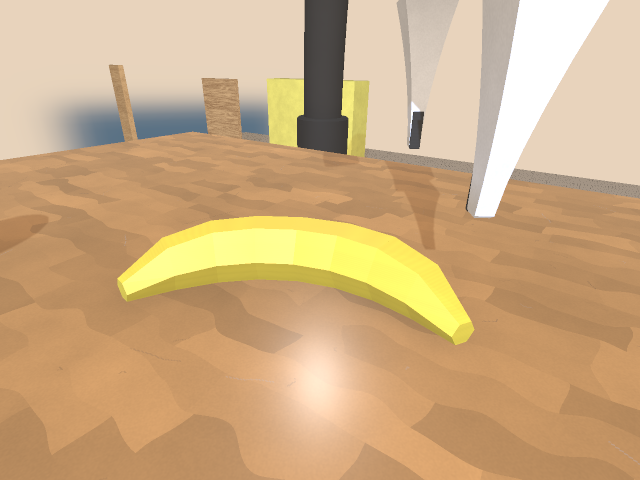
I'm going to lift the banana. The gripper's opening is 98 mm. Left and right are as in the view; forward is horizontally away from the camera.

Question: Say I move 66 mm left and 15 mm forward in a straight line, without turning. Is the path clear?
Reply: Yes.
